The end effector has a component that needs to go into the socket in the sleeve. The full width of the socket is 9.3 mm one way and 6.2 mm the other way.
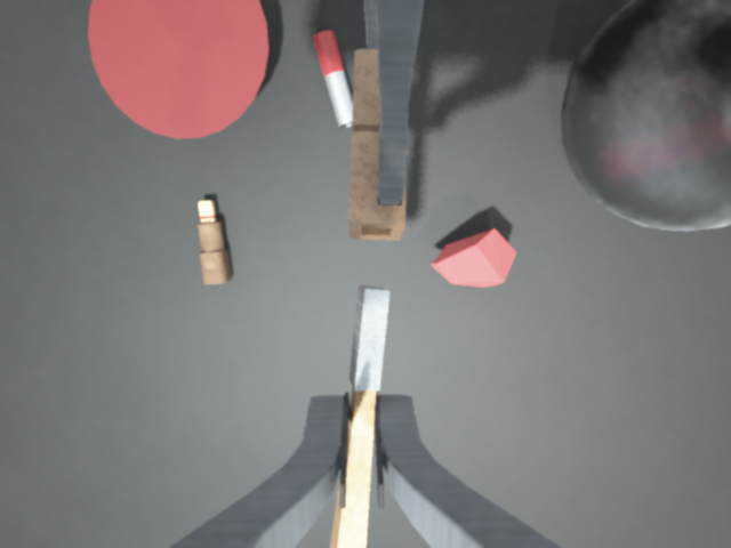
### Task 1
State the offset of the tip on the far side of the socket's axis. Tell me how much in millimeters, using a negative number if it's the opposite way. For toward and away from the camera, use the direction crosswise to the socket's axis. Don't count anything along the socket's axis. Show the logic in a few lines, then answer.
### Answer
Tip at (374, 287), socket at (375, 232)
Gap along the axis ≈ 11.9 mm
Pushed straight in, it lands at (375, 234)
Its miss has a component of 2.1 px away from the camera
Scale that way ≈ 1.06 px/mm
Offset = 2.1 / 1.06 = 2.0 mm
Final answer: 2.0

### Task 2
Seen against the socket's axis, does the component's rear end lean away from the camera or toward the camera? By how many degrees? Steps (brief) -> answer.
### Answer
If it were straight, the component would be seen about 83° from end-on
It's seen about 94° from end-on
Its rear end leans 94 - 83 = 11° away from the camera, so its tip points toward the camera
Final answer: Away, 11°

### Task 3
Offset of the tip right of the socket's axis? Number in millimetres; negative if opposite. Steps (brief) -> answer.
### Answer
Tip at (374, 287), socket at (375, 232)
Gap along the axis ≈ 11.9 mm
Pushed straight in, it lands at (375, 234)
Its miss has a component of 0.3 px right
Scale that way ≈ 4.59 px/mm
Offset = 0.3 / 4.59 = 0.1 mm
Final answer: 0.1

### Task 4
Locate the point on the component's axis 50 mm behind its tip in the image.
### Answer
(351, 511)

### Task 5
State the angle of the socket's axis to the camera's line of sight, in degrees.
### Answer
77°

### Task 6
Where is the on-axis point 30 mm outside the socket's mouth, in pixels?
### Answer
(371, 374)

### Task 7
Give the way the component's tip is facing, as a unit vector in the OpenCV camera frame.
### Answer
[0.10, -0.99, -0.05]

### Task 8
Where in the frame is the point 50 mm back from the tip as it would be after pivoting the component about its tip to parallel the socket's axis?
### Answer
(366, 535)

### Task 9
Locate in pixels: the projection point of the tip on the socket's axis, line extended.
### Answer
(373, 286)

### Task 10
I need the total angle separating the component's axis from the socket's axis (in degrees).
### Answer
12°
